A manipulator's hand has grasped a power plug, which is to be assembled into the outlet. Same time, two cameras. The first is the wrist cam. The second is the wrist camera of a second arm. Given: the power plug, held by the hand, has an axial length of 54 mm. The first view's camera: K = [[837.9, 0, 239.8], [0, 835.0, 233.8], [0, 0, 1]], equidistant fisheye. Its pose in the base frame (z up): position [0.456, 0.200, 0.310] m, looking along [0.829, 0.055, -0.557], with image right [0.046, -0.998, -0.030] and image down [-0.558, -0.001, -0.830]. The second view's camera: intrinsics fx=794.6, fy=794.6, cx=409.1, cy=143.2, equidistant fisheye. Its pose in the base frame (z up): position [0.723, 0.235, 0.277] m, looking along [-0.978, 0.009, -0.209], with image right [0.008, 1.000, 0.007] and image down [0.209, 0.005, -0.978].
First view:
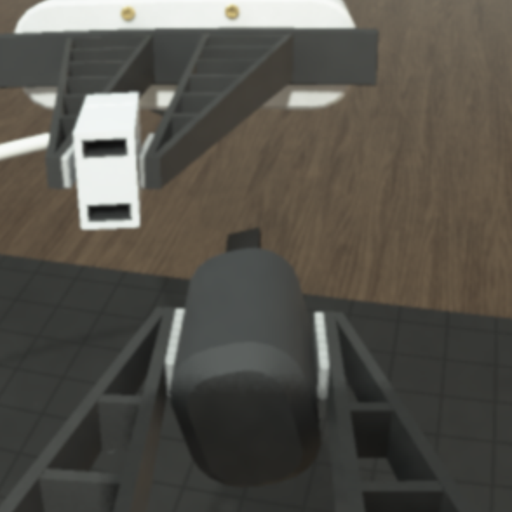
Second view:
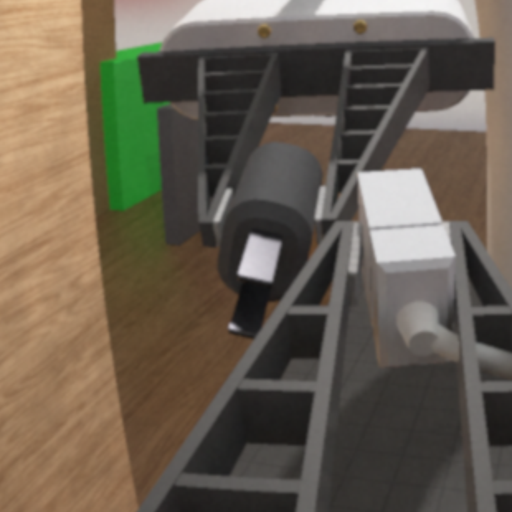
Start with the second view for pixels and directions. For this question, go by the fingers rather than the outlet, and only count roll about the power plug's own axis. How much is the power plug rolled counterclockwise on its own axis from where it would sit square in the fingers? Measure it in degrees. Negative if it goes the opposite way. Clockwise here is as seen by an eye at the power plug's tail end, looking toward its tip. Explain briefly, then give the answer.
Across its tip, its midline runs from [232, 305] to [265, 313]
Square in the fingers, that would run from [232, 309] to [265, 309]
So it's rolled about 16° counterclockwise
Final answer: +16
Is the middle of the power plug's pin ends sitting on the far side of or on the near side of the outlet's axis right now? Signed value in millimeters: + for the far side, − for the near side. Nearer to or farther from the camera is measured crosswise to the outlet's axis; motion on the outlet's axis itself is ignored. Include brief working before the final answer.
The second view: tip at [248, 309], outlet at [390, 219]
The first view: tip at [253, 262], outlet at [107, 180]
Let g be the gap along the axis, d the offset away from the second view's camera, and s the offset to the right in the second view
s ≈ -27.3 mm
In the second view it looks -9.7 mm out along the axis: 0.49 g - 0.86 d - 0.17 s = -9.7
In the first view it looks 10.7 mm out along the axis: 0.33 g + 0.92 d + 0.2 s = 10.7
Solving: g = 1.0 mm, d = 17.2 mm
Final answer: +17.2
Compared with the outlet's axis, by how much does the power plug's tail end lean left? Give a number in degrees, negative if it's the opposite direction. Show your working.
Tip at [248, 309]
50 mm back along its center line: [280, 192]
If it were straight, that would be at [255, 192]
The difference has a component of 25.0 px right
At about 4.09 px/mm, that's 25.0 / 4.09 = 6.1 mm
Its tail end leans asin(6.1 / 50) = 7° that way, so its tip points left
Final answer: -7
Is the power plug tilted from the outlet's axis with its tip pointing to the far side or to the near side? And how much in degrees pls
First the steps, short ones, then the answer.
Tip at [248, 309]
50 mm back along its center line: [280, 192]
If it were straight, that would be at [255, 192]
The difference has a component of 1.0 px to the far side
At about 3.7 px/mm, that's 1.0 / 3.7 = 0.3 mm
Its tail end leans asin(0.3 / 50) = 0° that way
Final answer: 0°
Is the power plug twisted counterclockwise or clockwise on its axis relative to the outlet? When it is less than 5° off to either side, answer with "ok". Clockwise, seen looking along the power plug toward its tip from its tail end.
Counterclockwise
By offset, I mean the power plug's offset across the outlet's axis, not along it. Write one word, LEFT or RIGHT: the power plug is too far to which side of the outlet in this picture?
LEFT
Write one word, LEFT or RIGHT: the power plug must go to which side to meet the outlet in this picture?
RIGHT
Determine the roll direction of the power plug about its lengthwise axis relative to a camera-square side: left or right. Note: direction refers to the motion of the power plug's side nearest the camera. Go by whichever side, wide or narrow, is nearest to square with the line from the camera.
Left
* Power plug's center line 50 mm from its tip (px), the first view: [246, 413]
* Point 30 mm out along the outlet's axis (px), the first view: [95, 246]
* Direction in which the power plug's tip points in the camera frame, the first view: [0.03, -0.39, 0.92]
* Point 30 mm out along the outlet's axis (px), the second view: [372, 152]
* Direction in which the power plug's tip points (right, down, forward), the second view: [0.03, 0.39, -0.92]
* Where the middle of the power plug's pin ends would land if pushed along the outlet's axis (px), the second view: [248, 311]
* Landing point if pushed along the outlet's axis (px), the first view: [252, 261]
